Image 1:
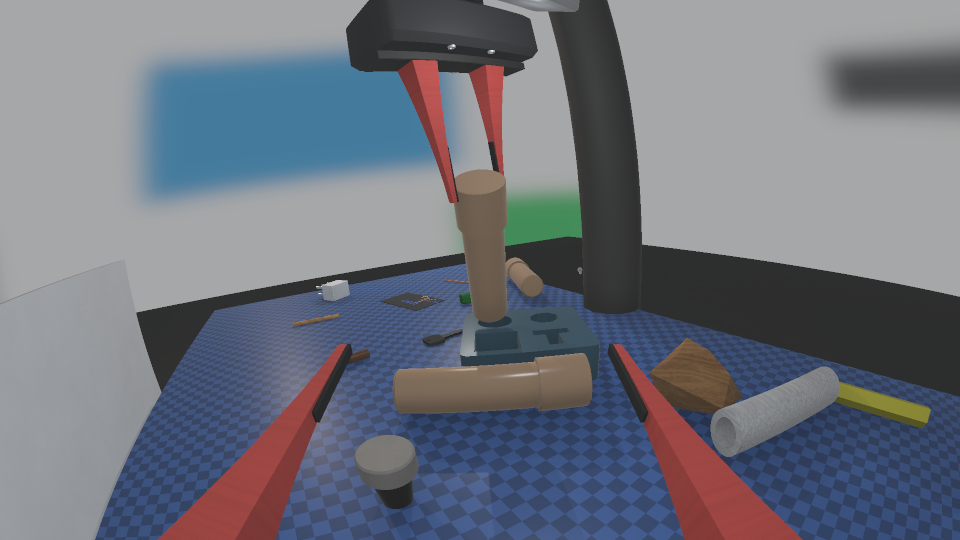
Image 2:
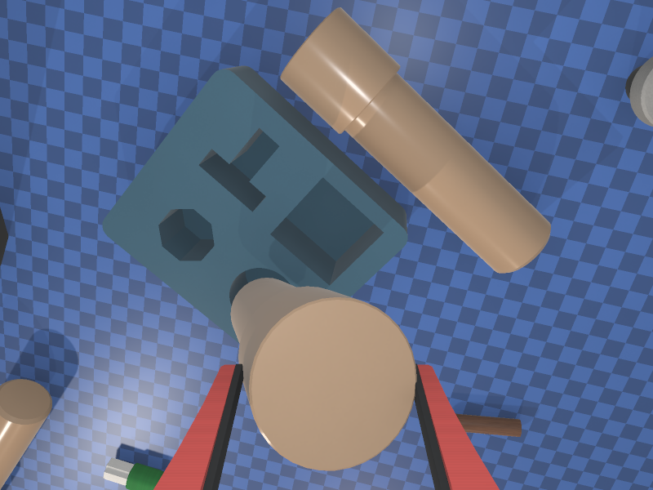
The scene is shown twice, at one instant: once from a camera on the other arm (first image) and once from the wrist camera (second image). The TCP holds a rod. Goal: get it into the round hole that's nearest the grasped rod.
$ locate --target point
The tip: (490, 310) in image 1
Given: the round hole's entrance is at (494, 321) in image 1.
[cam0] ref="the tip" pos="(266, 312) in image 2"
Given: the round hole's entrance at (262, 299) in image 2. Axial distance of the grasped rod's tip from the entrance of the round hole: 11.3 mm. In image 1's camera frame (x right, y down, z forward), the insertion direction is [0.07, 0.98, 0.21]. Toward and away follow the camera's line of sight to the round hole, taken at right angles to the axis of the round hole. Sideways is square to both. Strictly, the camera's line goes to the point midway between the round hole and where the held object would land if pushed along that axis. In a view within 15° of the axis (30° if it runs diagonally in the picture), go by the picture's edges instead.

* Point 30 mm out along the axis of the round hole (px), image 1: (492, 289)
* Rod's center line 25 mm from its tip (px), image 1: (488, 290)
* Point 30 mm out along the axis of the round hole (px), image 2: (245, 331)
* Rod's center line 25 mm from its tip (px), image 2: (273, 320)
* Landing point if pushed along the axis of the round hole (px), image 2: (271, 301)
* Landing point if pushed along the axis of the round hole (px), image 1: (490, 322)

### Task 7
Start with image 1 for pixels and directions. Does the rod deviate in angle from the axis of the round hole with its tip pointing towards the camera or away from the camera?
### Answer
Away

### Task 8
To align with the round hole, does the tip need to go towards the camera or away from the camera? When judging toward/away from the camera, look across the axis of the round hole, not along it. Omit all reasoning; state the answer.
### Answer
Away

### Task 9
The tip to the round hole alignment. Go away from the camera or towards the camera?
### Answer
Away

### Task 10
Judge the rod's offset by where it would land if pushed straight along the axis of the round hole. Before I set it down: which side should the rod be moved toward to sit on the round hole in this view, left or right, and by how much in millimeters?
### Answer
Right, 3.7 millimeters

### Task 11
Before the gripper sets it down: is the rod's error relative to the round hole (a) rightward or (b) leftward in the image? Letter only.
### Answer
b
